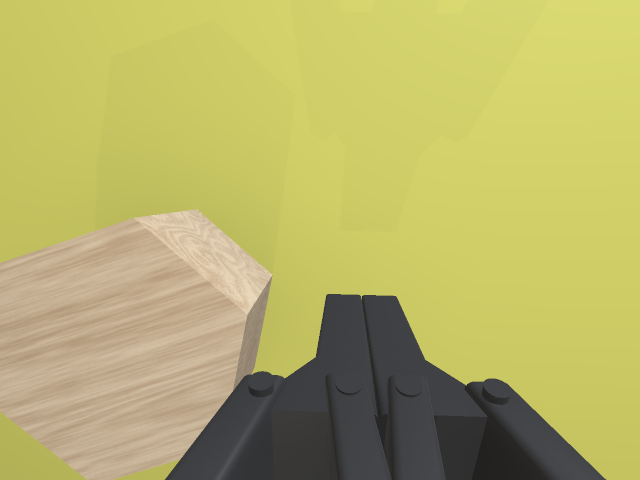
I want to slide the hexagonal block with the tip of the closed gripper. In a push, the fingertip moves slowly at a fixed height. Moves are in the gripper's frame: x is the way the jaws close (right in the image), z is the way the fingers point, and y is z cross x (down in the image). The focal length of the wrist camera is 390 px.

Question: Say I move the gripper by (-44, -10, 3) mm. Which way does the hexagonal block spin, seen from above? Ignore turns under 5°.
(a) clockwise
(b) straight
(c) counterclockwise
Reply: c

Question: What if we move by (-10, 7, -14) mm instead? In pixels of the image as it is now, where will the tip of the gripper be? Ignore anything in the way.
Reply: (319, 382)

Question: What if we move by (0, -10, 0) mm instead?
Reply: (361, 292)

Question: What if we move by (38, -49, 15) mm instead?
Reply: (518, 130)

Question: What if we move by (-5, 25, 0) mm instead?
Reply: (336, 397)

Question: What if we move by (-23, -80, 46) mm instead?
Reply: (284, 4)
